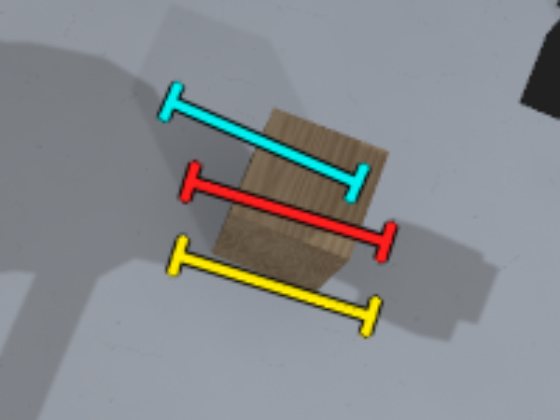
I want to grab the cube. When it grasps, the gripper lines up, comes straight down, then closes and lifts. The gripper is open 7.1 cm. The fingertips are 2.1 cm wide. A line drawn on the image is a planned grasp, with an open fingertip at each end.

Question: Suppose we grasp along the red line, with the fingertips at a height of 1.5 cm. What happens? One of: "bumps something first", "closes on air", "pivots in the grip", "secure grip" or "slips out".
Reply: secure grip
